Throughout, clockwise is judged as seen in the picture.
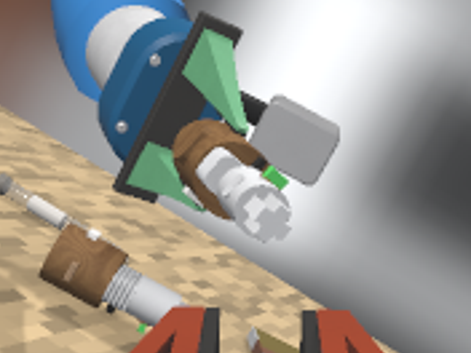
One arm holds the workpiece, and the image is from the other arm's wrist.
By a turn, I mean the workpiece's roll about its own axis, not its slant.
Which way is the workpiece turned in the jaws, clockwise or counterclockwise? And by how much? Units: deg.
17° clockwise
